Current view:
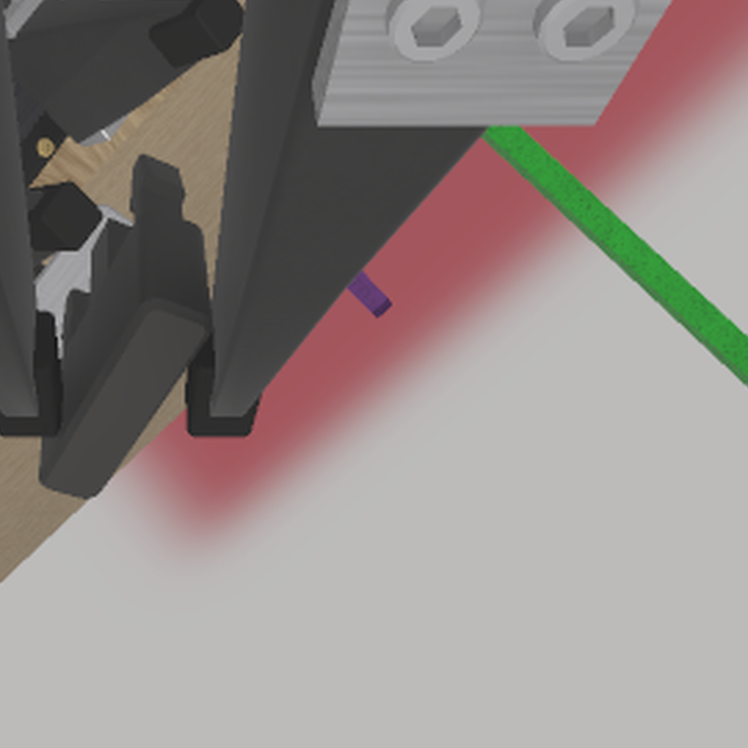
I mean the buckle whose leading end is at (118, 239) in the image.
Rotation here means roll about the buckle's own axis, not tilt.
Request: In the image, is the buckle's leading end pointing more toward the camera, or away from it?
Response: away
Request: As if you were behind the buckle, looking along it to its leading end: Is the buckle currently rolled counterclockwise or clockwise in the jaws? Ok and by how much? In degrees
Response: 24° clockwise
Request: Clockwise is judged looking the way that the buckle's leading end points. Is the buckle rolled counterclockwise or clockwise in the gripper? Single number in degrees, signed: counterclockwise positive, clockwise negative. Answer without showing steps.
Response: -24
